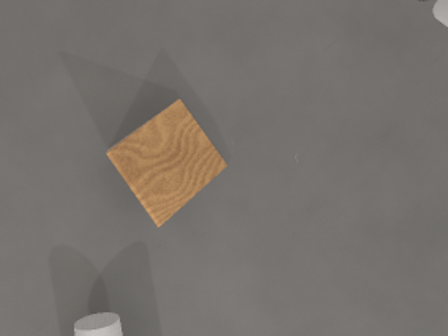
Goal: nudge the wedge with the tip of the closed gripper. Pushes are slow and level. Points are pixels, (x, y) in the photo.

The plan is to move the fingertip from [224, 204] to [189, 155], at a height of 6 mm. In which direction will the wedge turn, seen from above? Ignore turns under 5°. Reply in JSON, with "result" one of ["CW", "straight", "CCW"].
{"result": "CCW"}
